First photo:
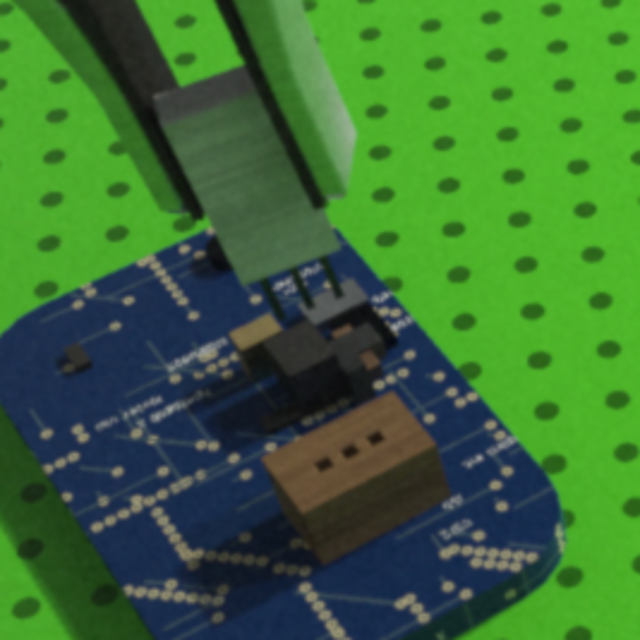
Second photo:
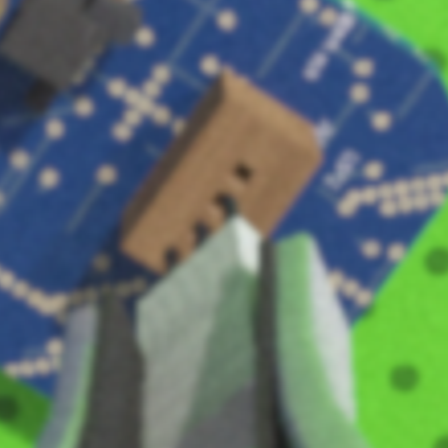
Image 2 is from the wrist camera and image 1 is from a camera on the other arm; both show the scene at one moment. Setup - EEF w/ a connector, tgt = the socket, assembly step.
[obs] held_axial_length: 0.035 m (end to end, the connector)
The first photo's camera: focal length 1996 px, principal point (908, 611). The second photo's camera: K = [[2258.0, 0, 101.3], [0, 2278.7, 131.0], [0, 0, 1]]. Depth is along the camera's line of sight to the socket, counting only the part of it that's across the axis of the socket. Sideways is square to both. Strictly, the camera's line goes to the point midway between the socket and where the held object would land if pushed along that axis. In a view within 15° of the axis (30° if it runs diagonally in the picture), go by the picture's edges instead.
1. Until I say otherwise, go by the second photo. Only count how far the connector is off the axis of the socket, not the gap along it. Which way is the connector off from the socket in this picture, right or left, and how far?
Left, 2.1 mm
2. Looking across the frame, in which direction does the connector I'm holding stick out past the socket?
To the left.
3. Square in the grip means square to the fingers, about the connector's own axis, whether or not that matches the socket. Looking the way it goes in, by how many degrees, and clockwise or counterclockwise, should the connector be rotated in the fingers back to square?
It should be rotated 23° clockwise back to square.
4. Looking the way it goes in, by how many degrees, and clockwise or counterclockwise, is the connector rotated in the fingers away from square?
It's rotated 23° counterclockwise away from square.
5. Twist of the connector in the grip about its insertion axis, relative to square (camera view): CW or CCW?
CCW
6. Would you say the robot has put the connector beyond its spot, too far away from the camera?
No
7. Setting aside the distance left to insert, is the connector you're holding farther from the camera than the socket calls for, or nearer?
Nearer
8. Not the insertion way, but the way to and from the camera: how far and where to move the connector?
5.2 mm farther from the camera
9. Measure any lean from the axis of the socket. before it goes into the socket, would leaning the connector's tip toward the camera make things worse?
yes
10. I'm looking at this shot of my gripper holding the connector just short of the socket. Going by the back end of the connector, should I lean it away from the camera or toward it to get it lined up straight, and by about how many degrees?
Toward the camera, 7°
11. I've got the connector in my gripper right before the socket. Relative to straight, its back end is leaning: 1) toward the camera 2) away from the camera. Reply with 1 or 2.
2
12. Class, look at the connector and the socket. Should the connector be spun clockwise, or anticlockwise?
anticlockwise
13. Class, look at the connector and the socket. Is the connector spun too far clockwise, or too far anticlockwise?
clockwise
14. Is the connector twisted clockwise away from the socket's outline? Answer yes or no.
Yes
